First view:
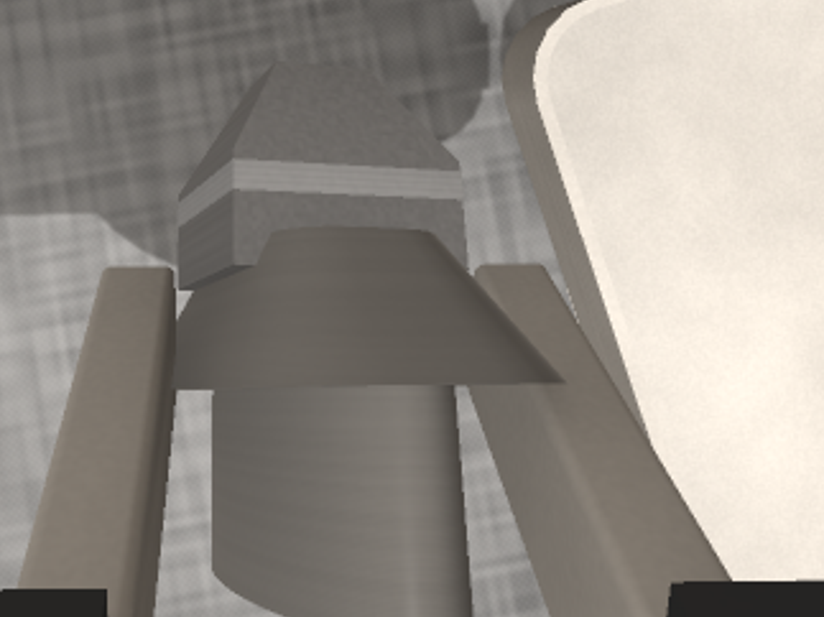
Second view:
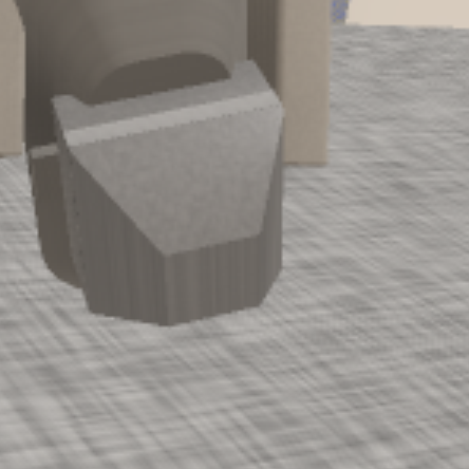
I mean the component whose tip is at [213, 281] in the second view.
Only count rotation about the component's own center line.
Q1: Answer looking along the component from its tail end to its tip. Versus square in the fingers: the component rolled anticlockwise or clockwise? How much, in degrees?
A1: clockwise, 16°

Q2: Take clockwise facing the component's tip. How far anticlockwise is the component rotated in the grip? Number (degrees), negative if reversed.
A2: 16

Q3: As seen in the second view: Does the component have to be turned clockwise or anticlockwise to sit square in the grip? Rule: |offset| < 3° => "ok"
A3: clockwise

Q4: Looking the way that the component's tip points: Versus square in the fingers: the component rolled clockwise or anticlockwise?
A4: clockwise
